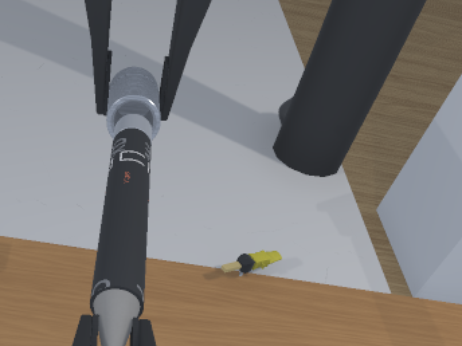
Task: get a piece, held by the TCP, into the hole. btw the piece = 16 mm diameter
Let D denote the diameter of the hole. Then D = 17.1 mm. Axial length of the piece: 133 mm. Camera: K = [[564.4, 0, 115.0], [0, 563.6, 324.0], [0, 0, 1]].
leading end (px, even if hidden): [133, 130]
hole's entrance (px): [133, 122]
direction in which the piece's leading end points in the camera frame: [0.07, -0.72, 0.69]
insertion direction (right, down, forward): [0.03, -0.69, 0.73]
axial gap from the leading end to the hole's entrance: 5.7 mm
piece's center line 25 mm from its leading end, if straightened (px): [133, 158]
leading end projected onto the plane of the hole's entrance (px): [133, 125]
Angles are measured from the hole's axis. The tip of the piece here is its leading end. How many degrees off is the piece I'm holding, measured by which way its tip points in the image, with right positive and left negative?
2°
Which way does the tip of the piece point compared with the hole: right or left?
Right
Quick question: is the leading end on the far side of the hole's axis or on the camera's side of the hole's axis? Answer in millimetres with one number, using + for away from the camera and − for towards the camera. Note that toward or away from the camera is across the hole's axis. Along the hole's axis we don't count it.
1.1
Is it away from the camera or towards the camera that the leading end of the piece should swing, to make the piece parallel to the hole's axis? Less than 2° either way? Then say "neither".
away
